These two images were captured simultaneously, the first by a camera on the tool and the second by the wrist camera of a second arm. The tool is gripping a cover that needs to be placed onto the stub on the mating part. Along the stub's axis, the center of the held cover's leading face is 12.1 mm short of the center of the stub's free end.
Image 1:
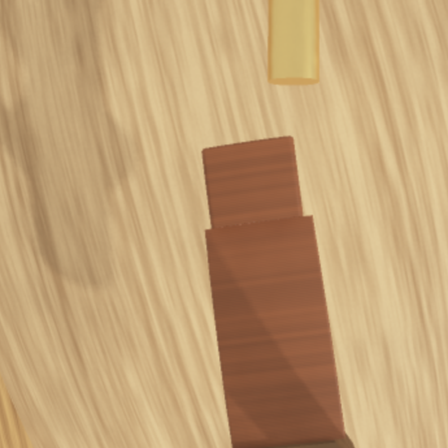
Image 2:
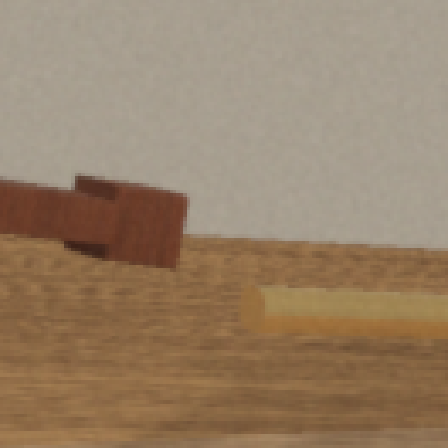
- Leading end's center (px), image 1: (250, 147)
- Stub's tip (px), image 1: (293, 81)
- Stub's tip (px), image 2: (252, 309)
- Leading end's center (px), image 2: (161, 226)
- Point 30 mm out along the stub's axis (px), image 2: (47, 300)
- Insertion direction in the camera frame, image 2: [0.94, 0.05, 0.35]
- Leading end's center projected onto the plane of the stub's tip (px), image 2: (241, 231)
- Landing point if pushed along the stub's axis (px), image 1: (250, 68)
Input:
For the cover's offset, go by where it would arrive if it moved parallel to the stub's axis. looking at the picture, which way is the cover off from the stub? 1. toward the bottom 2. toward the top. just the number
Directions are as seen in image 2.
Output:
2
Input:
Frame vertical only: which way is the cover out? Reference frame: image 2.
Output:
Toward the top
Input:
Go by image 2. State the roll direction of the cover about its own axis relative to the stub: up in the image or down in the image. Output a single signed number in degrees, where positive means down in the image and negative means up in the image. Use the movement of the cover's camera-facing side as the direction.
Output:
0.0
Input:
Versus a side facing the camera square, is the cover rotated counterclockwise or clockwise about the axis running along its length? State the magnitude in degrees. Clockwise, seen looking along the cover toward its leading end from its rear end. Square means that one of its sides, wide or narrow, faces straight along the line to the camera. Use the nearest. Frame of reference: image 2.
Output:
Clockwise, 4.0°
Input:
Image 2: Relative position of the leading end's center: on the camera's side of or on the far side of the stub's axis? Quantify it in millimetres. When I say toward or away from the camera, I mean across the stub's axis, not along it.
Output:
Far side, 5.0 mm
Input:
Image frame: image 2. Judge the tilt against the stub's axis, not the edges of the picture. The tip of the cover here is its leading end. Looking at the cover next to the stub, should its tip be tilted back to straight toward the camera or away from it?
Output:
Its tip should be tilted back toward the camera.
